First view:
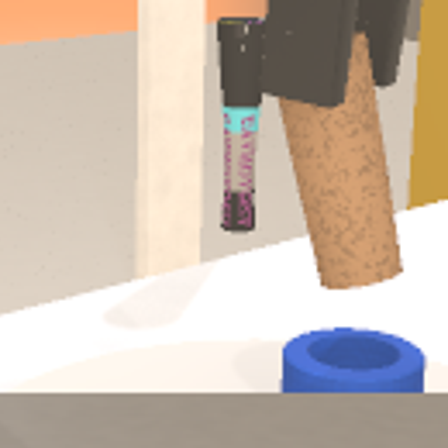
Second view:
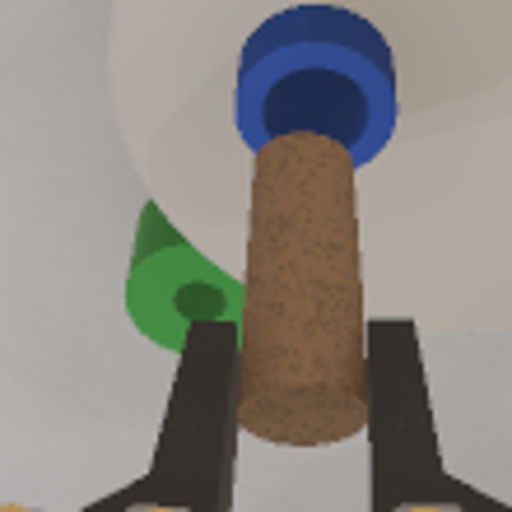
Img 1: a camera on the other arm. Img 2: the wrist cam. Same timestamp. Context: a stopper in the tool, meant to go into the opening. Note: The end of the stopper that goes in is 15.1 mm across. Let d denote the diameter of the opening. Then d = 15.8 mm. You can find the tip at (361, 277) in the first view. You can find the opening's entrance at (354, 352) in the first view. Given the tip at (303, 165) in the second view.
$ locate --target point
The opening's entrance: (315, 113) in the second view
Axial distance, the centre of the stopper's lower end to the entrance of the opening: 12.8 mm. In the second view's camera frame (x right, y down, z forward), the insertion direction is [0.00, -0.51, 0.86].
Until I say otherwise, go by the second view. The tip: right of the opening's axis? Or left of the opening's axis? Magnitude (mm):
Left, 2 mm

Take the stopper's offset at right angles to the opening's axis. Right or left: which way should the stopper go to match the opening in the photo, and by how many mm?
Right, 2 mm

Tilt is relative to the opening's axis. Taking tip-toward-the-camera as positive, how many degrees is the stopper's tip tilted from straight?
15 degrees

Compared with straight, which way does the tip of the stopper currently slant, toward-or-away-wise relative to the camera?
Toward the camera

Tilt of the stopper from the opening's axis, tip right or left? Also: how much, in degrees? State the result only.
Left, 1°
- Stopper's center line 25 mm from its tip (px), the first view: (333, 129)
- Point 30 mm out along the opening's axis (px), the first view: (364, 178)
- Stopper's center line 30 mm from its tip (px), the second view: (303, 351)
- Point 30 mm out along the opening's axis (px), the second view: (313, 243)
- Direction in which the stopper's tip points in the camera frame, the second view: [-0.01, -0.71, 0.70]
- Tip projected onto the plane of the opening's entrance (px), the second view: (304, 114)
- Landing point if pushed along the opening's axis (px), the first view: (357, 349)

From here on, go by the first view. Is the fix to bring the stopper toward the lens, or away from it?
Toward the lens, 1 mm.

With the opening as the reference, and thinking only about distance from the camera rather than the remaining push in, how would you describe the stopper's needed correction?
Closer to the camera

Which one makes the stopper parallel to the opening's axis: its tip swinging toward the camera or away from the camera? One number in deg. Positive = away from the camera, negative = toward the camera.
5

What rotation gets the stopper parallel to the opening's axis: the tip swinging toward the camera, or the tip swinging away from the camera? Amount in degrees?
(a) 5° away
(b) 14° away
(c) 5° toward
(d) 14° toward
a
